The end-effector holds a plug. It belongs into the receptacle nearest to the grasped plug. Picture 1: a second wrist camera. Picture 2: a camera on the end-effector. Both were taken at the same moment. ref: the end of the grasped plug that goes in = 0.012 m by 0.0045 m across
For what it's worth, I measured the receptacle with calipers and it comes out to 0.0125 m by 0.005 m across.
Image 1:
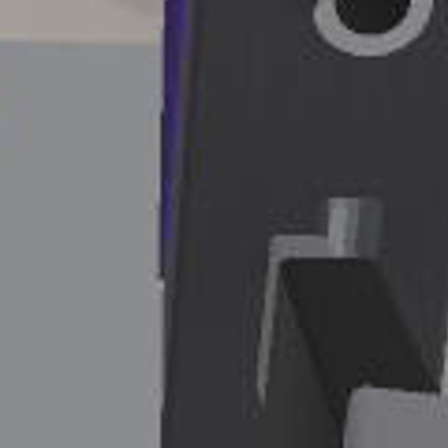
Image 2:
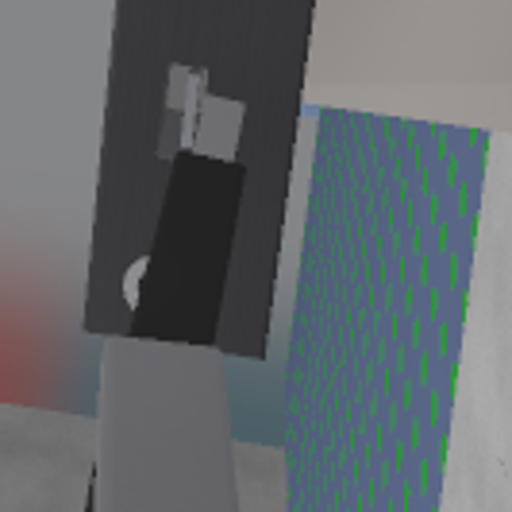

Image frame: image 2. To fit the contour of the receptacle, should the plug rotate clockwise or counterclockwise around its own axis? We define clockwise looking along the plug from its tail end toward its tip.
Counterclockwise

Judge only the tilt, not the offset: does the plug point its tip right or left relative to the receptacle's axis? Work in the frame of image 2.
Right

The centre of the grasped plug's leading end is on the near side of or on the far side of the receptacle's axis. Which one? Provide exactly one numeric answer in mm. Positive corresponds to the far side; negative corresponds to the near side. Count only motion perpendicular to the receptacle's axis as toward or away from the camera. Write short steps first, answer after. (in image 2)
Image 2: tip at (219, 136), receptacle at (182, 114)
Image 1: tip at (291, 310), receptacle at (345, 265)
Let g be the gap along the axis, d the offset away from image 2's camera, and s the offset to the right in image 2
s ≈ 4.7 mm
In image 2 it looks 1.7 mm out along the axis: 0.49 g + 0.87 d - 0.03 s = 1.7
In image 1 it looks 2.5 mm out along the axis: 0.59 g - 0.78 d - 0.18 s = 2.5
Solving: g = 4.9 mm, d = -0.6 mm
Final answer: -0.6

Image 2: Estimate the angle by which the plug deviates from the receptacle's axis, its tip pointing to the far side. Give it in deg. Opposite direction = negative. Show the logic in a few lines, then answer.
If it were straight, the plug would be seen about 30° from end-on
It's seen about 44° from end-on
Its tail end leans 44 - 30 = 14° to the far side, so its tip points to the near side
Final answer: -14
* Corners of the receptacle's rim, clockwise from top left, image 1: (321, 198), (383, 198), (369, 331), (308, 331)
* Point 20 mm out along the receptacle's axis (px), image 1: (369, 441)
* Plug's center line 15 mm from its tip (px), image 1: (322, 399)
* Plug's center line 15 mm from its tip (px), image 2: (196, 238)
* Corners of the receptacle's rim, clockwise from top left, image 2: (166, 63), (208, 69), (197, 164), (156, 157)
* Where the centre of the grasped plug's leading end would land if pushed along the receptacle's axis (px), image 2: (221, 115)
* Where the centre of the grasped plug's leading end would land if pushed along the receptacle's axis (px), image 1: (288, 271)

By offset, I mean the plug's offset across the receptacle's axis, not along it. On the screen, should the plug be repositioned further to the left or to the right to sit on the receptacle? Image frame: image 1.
It should be repositioned further to the right.

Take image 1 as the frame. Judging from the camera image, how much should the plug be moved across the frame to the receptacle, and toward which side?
4.7 mm toward the right
